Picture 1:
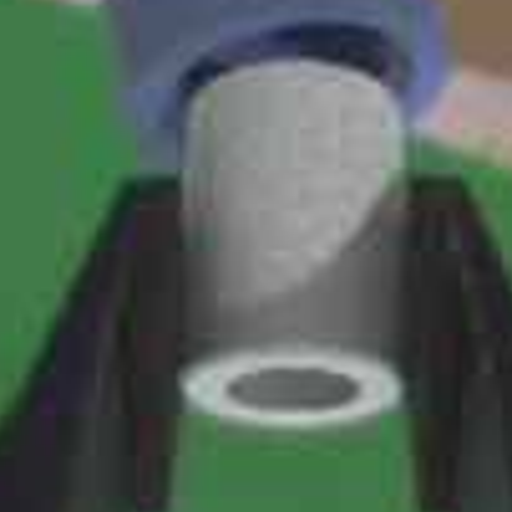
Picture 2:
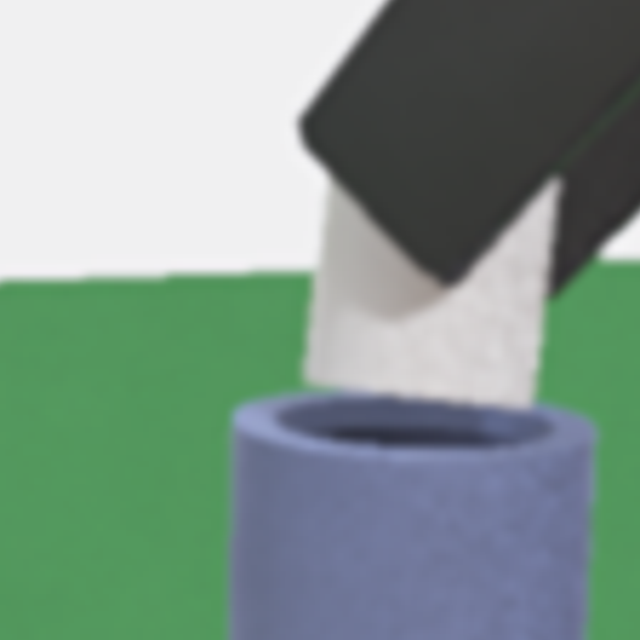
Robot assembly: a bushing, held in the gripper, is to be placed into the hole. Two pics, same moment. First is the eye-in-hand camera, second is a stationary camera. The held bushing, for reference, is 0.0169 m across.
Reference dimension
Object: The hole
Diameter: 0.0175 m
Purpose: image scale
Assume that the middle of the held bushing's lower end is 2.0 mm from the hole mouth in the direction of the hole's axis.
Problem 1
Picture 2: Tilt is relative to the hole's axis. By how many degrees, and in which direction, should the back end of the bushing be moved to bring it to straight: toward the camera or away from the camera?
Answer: 10°, toward the camera
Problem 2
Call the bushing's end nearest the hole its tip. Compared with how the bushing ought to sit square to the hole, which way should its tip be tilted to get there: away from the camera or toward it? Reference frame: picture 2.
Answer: Away from the camera
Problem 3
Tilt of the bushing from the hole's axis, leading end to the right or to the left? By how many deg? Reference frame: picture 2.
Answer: 4° left
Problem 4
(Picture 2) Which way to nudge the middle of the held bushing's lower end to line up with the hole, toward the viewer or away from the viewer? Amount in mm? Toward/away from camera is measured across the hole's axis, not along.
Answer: 0 mm
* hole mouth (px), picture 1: [289, 97]
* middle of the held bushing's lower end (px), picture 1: [294, 117]
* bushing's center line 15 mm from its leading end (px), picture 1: [293, 291]
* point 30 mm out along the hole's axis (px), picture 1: [368, 452]
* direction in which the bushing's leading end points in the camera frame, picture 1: [0.00, -0.91, 0.41]
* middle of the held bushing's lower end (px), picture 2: [417, 395]
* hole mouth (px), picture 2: [414, 422]
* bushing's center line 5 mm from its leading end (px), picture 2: [425, 327]
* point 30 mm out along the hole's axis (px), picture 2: [429, 6]
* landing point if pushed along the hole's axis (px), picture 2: [416, 423]
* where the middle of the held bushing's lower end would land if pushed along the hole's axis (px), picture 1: [289, 96]
